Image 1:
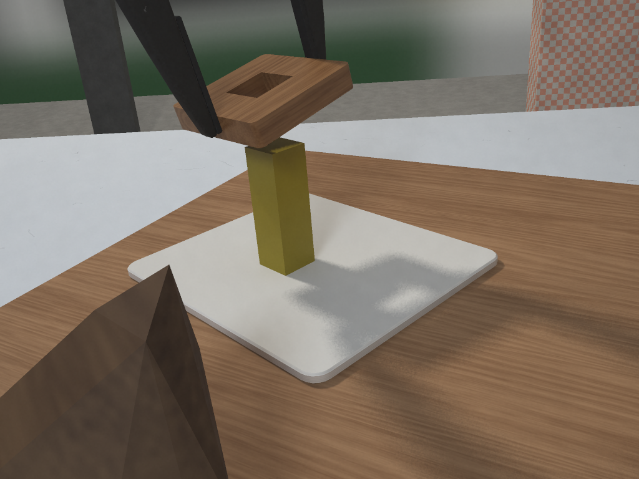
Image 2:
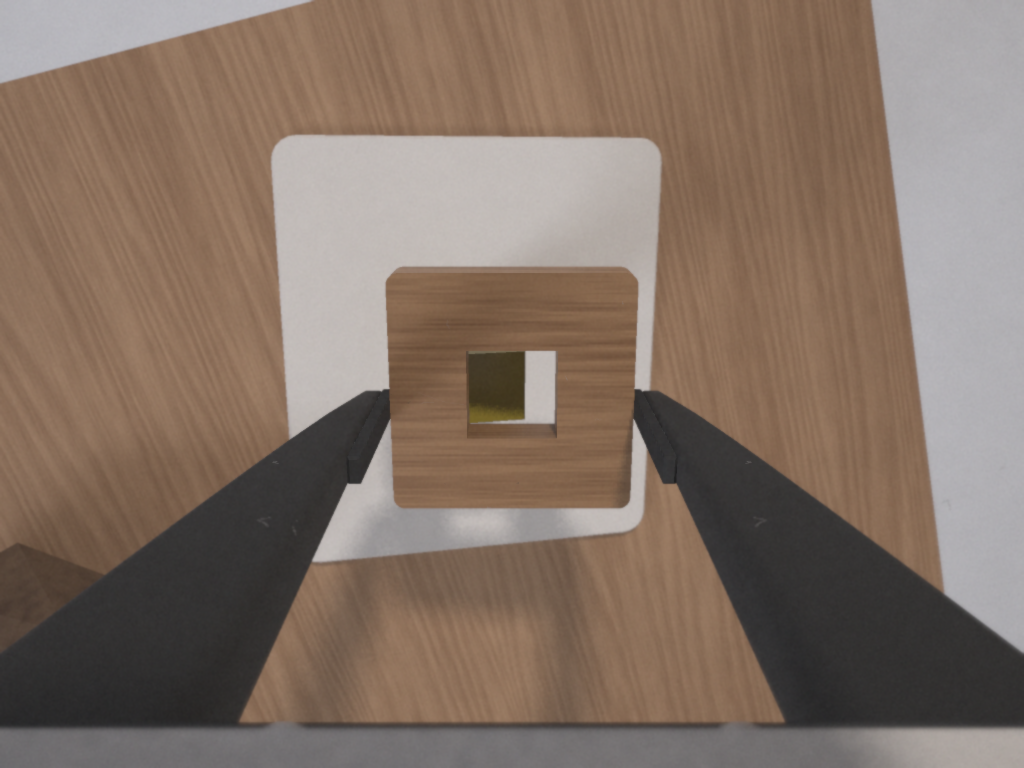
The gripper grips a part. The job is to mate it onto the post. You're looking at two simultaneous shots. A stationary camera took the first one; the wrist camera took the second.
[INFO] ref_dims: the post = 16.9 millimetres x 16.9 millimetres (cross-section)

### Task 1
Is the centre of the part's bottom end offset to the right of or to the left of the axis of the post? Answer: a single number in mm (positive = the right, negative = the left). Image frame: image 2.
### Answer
+2
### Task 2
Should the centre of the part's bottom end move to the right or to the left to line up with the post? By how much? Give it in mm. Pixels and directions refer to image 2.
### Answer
left, 2 mm
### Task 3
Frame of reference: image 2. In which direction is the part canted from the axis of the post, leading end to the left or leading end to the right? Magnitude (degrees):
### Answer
right, 13°
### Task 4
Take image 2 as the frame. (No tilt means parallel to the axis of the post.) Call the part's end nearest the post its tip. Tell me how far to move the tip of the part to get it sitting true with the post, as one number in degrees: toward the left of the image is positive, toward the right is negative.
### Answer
13°
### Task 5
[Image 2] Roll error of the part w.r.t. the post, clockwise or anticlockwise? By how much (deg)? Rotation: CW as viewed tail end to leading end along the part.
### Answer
0°
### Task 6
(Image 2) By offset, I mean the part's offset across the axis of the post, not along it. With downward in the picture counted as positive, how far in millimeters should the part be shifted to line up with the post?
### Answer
+5 mm
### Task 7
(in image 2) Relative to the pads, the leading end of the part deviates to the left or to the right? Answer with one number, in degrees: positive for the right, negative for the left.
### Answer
0
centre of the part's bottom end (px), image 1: (266, 108)
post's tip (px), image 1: (274, 145)
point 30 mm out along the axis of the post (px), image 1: (266, 68)
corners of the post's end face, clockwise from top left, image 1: (244, 147), (276, 136), (304, 143), (272, 154)
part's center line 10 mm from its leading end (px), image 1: (259, 84)
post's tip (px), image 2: (490, 387)
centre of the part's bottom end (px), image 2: (512, 382)
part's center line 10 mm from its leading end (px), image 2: (512, 395)
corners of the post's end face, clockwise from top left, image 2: (454, 354), (525, 351), (524, 419), (455, 424)
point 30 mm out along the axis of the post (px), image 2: (520, 426)
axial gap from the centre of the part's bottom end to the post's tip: 14 mm
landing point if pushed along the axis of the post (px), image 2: (498, 367)
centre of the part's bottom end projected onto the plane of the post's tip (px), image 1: (270, 141)
